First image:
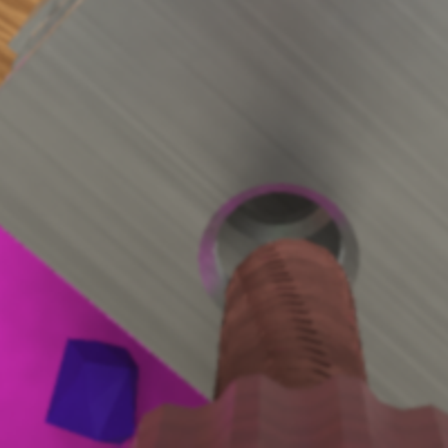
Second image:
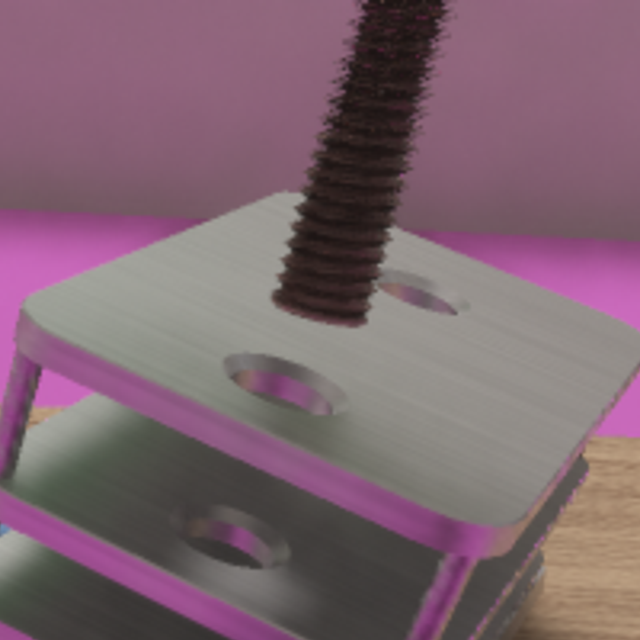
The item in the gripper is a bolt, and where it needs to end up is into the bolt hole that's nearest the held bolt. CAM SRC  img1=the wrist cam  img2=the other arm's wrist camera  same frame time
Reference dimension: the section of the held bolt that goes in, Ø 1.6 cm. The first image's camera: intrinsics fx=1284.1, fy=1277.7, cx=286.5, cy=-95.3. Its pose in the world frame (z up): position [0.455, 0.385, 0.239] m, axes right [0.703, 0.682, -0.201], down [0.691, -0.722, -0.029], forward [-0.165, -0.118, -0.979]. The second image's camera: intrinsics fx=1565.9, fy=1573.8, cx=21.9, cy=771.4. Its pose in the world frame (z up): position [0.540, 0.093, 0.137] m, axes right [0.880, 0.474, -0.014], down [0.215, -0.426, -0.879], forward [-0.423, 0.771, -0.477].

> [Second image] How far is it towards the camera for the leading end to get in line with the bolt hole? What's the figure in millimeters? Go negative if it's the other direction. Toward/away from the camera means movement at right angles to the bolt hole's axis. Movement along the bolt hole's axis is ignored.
0.7

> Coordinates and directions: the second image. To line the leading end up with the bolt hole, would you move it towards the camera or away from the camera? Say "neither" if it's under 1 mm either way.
neither

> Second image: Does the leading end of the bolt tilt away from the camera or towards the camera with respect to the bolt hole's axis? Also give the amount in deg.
Towards, 7°

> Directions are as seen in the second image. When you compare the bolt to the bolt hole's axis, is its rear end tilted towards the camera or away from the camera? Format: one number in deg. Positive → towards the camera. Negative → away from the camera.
-7

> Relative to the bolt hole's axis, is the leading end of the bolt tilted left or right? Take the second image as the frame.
Right

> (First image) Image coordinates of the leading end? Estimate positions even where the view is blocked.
(289, 300)

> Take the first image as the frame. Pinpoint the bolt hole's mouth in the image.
(279, 259)

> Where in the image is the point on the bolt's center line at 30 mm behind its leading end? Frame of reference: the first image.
(291, 399)

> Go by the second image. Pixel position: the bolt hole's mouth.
(285, 383)

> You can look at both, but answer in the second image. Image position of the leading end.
(317, 313)

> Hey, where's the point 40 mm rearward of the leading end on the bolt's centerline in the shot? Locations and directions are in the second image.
(397, 32)

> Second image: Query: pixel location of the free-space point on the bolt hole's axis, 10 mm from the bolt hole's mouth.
(307, 323)

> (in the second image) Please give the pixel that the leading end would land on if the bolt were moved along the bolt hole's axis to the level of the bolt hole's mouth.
(291, 383)

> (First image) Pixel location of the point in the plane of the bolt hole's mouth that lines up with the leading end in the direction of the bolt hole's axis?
(288, 258)
